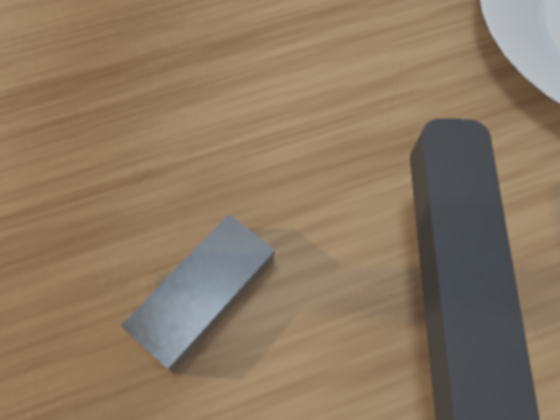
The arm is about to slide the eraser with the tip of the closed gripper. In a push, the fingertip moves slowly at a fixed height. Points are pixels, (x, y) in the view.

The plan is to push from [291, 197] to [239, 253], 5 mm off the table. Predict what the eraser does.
It slides along with almost no turn.
